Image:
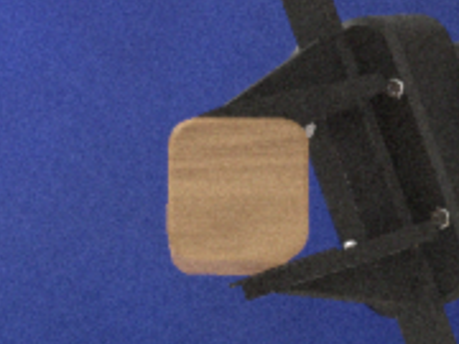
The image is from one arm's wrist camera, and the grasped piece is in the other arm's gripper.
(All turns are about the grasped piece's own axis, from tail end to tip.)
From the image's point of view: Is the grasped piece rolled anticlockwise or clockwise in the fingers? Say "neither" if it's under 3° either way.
clockwise
